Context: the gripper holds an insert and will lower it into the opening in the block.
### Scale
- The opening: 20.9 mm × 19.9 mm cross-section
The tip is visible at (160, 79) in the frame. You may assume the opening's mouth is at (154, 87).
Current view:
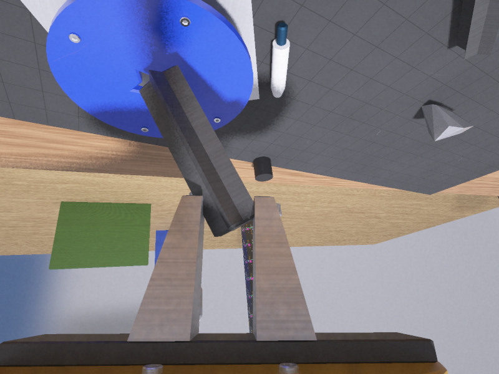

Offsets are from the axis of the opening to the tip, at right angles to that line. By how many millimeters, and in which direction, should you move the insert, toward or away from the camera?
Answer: 20 mm away from the camera

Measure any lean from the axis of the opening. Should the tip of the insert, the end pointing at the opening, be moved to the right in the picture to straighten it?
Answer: Yes

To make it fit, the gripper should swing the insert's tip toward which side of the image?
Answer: Right

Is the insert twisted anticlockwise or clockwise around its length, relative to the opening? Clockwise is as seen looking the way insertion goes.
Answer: Clockwise

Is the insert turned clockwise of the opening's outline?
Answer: Yes.

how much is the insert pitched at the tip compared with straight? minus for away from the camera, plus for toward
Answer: +3°
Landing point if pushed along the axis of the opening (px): (161, 55)
